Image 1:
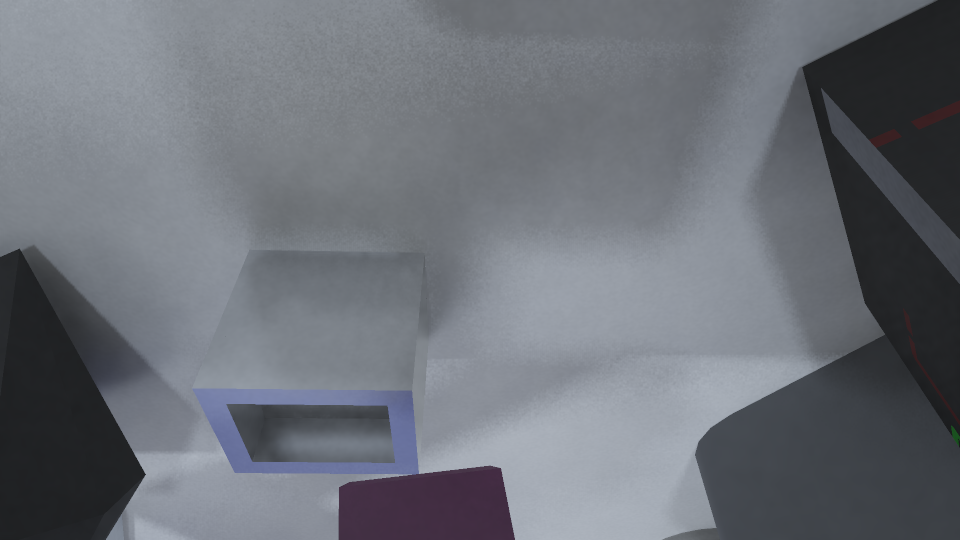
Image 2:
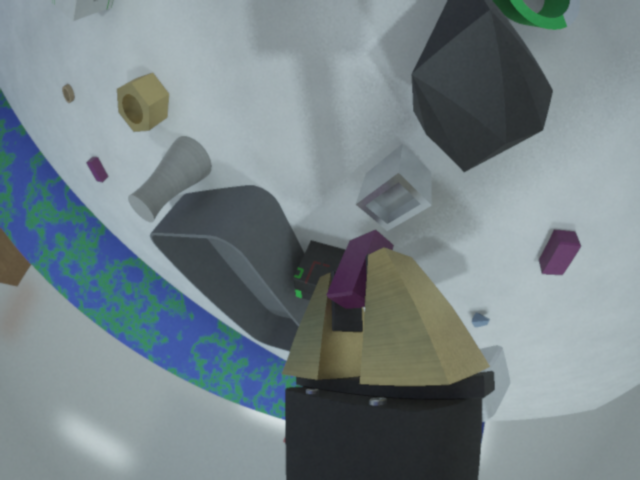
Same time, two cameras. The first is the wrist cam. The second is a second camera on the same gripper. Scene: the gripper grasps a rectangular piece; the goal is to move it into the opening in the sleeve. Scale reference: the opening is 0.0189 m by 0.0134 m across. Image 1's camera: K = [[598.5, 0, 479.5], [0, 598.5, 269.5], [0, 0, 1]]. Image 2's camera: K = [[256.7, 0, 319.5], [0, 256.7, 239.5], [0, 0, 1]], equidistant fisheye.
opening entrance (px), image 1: (316, 435)
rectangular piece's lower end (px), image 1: (421, 494)
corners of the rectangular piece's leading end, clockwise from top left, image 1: (349, 482), (490, 465), (485, 505), (357, 521)
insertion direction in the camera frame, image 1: [-0.01, -0.68, 0.73]
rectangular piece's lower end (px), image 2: (371, 240)
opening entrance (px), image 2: (392, 204)
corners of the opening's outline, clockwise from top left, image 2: (365, 205), (398, 182), (420, 204), (387, 224)
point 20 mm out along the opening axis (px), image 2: (385, 241)
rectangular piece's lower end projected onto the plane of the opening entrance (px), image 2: (375, 224)
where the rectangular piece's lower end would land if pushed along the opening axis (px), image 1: (426, 419)
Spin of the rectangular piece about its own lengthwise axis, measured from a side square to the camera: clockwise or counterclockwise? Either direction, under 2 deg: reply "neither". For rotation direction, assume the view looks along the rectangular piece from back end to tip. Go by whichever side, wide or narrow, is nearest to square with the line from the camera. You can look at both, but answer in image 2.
clockwise
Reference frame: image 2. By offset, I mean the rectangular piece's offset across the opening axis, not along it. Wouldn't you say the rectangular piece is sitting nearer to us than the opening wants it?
No
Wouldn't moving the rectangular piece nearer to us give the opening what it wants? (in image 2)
Yes
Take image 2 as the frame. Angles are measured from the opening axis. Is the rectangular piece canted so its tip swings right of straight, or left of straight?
Right
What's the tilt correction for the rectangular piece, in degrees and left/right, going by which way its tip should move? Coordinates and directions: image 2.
4.8° left
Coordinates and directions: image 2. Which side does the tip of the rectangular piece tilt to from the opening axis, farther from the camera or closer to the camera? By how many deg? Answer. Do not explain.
closer, 7.0 deg
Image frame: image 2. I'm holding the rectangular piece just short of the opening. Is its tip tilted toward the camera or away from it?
Toward the camera.
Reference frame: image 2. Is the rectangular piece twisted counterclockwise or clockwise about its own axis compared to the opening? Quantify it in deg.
clockwise, 1.5 deg
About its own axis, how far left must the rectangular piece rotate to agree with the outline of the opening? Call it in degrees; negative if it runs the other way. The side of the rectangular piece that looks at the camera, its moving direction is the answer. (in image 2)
1.5
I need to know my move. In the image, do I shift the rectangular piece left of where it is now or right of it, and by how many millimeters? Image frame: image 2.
Right of it, 5.2 mm
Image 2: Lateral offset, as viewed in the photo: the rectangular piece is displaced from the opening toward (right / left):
Left
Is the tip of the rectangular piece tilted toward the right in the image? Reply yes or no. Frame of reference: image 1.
no
